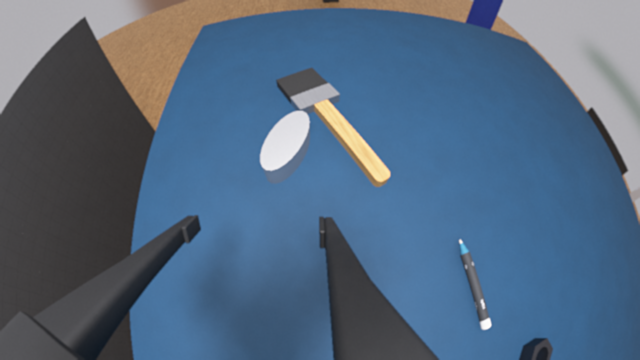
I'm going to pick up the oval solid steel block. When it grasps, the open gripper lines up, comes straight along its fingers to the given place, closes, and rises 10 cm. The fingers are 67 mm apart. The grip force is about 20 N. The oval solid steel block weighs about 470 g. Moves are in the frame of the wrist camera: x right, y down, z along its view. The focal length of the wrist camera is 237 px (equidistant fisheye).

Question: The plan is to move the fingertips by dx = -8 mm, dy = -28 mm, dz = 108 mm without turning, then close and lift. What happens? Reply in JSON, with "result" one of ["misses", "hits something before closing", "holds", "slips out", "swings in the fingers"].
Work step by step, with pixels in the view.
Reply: Open fingertips: [244, 175] and [311, 175]
Their height above the table: 9 mm
Way in: clear.
The fingers overlap it by 10 mm from their tips.
They meet a corner or a slope.
That's too steep for friction to hold.
Answer: {"result": "slips out"}

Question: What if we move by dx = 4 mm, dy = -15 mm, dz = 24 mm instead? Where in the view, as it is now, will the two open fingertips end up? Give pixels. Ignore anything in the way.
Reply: [221, 193] and [325, 192]

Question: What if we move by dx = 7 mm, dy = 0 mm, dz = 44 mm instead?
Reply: [237, 212] and [330, 212]

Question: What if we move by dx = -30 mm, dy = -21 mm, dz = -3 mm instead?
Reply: [155, 185] and [260, 184]

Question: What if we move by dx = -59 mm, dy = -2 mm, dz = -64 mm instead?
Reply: [50, 227] and [135, 246]

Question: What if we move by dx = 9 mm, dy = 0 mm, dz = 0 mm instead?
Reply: [214, 223] and [336, 224]

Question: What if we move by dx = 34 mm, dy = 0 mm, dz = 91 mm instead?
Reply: [282, 206] and [356, 205]

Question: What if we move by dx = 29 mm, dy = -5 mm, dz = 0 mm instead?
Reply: [246, 214] and [373, 213]
